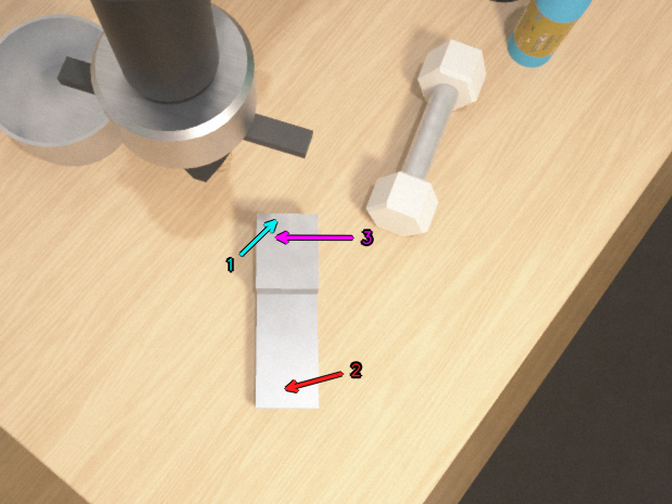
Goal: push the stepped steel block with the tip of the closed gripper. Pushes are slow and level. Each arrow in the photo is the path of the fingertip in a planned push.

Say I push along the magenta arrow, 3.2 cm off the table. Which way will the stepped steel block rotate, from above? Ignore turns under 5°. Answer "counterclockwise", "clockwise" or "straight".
counterclockwise
